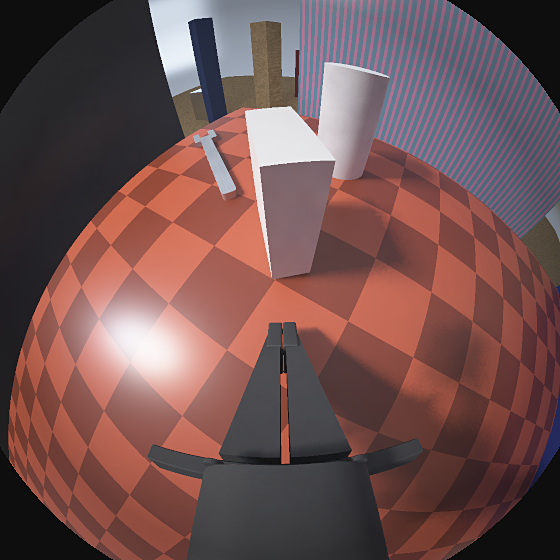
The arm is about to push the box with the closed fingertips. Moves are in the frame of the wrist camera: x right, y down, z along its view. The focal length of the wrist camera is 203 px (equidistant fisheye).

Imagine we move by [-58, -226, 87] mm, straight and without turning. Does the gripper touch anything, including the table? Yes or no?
Yes

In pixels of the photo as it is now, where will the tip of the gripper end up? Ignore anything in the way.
[235, 125]

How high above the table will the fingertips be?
27 mm

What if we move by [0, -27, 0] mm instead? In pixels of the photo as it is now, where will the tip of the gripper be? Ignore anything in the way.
[282, 288]

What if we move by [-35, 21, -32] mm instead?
[207, 392]
